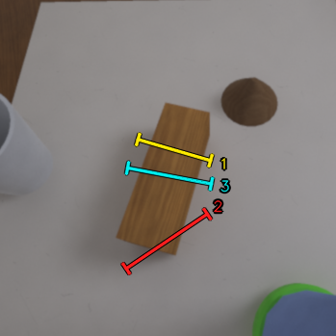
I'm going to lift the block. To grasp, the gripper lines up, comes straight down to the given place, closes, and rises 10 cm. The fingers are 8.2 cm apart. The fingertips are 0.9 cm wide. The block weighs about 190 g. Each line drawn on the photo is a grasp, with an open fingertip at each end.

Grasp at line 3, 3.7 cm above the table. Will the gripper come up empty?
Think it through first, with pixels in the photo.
Open fingertips: (127, 167) and (211, 183)
Way in: clear.
The fingers overlap it by 1.7 cm from their tips.
Width at the pads: 4.5 cm
Once gripped, the pads press on it head-on.
Weight: about 190 g
Center of mass: (170, 178), 0.1 cm horizontally from the middle of where it's gripped
The pads can hold that.
Answer: No
